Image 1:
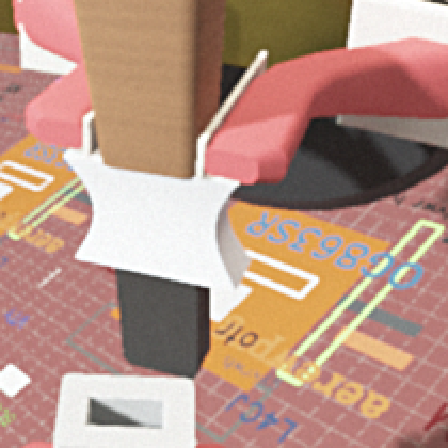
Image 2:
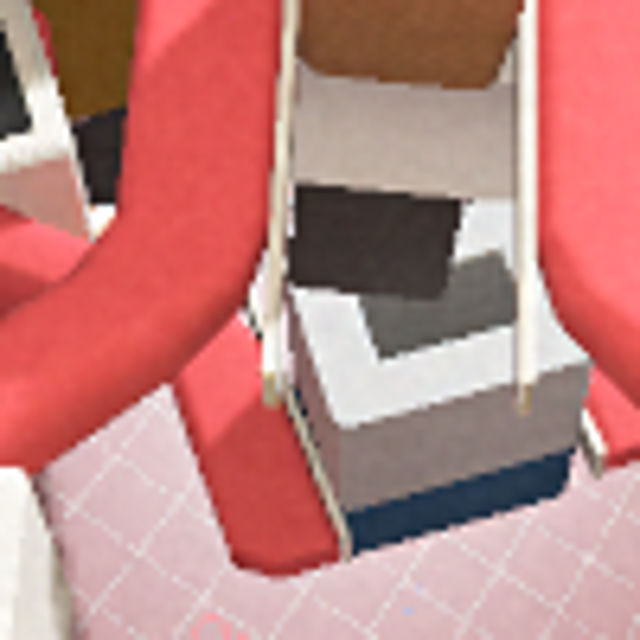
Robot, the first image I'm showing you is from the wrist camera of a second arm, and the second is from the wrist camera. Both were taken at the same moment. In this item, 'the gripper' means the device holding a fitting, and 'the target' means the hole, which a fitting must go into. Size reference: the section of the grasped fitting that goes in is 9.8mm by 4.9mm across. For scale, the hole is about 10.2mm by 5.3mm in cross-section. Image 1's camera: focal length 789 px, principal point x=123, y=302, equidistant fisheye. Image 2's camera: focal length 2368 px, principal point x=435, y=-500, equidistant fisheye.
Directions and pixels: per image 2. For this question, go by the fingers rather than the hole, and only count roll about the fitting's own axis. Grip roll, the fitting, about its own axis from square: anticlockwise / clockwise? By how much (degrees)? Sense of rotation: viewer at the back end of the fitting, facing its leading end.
clockwise, 2 degrees
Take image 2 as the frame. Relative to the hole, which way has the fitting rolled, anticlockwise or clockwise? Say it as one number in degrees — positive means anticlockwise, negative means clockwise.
-21
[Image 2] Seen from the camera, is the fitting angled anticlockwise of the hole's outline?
No
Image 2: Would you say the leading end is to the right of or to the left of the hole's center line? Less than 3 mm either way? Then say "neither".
left
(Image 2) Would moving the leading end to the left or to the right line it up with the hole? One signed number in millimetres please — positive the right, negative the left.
5
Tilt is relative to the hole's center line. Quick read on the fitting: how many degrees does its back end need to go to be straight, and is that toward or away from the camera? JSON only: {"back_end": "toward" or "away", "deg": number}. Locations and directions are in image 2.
{"back_end": "toward", "deg": 2}
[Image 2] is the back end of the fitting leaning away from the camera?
yes
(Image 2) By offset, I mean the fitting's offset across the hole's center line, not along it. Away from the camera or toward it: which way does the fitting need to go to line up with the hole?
away
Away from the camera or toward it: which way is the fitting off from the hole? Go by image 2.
toward
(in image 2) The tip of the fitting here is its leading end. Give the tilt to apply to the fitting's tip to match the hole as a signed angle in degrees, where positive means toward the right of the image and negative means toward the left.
+4°
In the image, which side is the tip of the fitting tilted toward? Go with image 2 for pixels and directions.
Left
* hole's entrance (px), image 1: x=126, y=411
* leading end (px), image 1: x=167, y=361
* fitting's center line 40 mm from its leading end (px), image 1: x=153, y=57
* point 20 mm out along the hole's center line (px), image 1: x=127, y=293
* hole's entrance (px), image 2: x=439, y=305
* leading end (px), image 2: x=366, y=266
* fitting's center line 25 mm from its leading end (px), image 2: x=397, y=61
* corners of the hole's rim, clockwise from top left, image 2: x=354, y=291, x=499, y=251, x=525, y=319, x=377, y=360
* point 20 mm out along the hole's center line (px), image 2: x=449, y=169
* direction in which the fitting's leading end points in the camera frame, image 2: [-0.09, 0.70, 0.70]
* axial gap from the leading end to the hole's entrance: 9 mm
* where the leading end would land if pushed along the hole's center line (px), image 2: x=365, y=325
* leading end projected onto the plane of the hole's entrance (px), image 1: x=164, y=412
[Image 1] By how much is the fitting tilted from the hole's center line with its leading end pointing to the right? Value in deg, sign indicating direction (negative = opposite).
4
